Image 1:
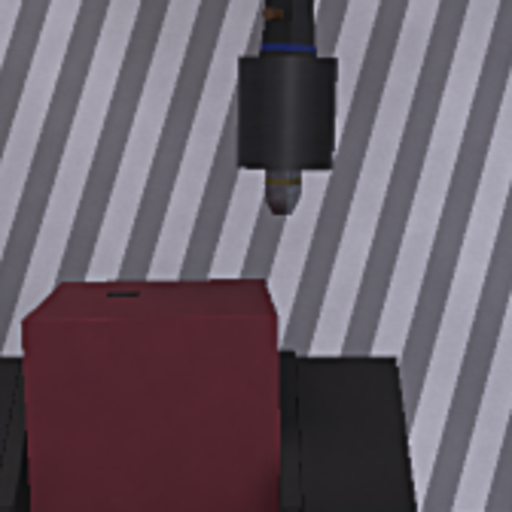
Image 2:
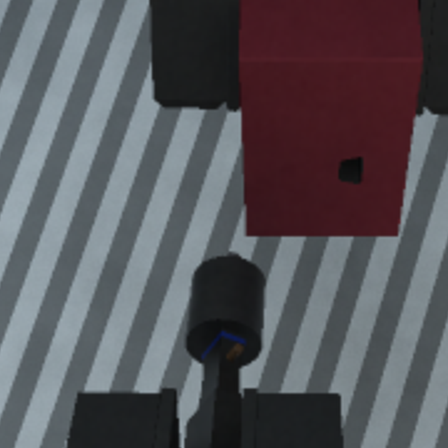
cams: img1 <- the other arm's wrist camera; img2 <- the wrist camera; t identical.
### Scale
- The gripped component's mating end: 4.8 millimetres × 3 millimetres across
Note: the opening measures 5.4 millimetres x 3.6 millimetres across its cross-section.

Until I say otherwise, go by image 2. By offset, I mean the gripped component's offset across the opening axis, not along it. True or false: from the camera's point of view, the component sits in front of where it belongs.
False

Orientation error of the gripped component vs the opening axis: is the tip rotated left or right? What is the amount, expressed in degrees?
right, 2 degrees

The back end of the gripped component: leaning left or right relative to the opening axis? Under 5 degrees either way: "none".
none

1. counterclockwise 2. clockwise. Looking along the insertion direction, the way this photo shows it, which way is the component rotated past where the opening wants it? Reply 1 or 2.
2

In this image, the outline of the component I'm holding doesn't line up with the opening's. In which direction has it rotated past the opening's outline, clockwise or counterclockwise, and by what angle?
Clockwise, 29°.
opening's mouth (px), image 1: (123, 294)
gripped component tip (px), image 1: (283, 214)
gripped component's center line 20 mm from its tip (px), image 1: (289, 36)
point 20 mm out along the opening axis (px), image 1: (116, 108)
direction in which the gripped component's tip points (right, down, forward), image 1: [-0.02, 0.96, 0.29]
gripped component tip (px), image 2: (231, 256)
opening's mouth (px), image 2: (350, 170)
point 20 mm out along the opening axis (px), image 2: (355, 272)
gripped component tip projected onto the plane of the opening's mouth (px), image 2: (232, 219)
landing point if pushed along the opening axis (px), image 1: (283, 281)
